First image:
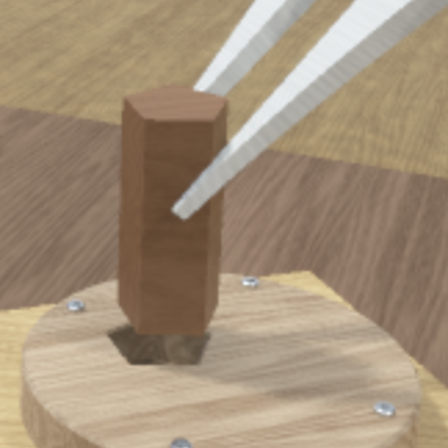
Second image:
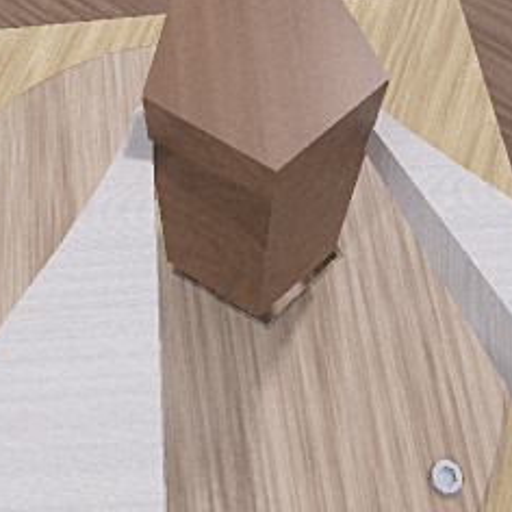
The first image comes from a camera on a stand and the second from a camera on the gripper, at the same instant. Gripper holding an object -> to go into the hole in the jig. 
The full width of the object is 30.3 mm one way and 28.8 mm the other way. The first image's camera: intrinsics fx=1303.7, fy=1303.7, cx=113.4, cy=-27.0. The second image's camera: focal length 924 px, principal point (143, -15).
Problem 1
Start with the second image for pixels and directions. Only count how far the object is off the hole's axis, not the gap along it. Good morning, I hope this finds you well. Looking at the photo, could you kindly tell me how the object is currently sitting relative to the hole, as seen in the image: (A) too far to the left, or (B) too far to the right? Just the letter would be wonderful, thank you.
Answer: A
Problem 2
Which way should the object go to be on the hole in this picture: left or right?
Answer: right
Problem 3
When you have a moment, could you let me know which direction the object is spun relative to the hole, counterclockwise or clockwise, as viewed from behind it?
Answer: Clockwise
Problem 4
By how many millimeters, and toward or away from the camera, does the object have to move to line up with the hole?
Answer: 2 mm away from the camera.
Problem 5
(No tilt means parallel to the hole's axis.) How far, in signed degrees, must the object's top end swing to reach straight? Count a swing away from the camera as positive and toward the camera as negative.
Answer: -2°
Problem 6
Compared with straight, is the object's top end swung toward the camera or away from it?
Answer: The top end is swung away from the camera.
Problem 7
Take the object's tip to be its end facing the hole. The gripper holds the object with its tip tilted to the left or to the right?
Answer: The tip is tilted to the right.
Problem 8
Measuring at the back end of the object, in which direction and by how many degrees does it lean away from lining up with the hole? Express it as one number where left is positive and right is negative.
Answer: +3°
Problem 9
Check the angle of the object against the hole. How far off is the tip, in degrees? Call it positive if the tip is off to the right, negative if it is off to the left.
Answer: +3°
